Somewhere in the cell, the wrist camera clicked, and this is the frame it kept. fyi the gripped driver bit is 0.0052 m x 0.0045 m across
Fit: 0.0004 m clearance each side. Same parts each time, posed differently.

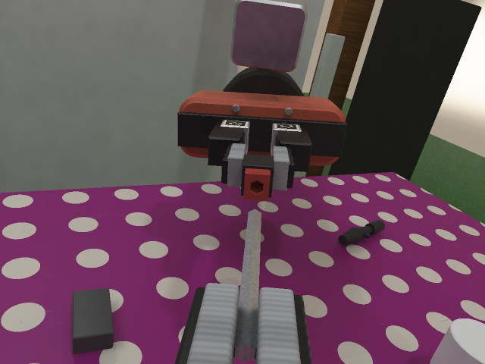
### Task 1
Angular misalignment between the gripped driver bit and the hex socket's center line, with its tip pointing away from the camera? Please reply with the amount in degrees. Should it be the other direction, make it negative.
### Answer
0

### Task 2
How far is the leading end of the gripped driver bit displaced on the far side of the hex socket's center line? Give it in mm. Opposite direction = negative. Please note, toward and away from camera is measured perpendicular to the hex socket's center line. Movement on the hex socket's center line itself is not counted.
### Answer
0.0

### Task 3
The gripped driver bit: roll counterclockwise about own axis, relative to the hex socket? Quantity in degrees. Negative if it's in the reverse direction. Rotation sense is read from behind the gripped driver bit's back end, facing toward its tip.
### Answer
0

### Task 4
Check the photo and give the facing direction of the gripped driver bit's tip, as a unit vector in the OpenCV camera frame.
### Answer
[0.06, -0.34, 0.94]

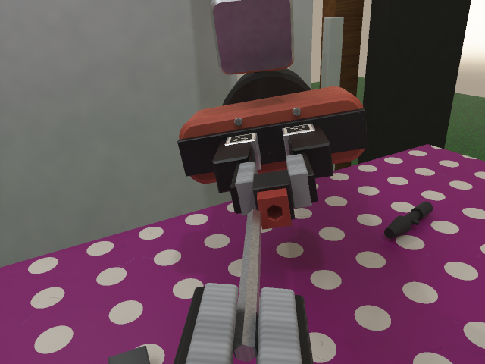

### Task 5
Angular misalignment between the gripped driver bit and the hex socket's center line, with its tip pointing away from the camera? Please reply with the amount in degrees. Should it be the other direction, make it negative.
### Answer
0

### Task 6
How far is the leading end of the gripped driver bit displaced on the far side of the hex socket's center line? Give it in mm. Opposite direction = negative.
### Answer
1.0

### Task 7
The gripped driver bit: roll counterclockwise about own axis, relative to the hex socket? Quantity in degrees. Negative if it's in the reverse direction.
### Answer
2

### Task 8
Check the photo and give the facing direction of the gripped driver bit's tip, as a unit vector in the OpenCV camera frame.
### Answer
[0.06, -0.34, 0.94]
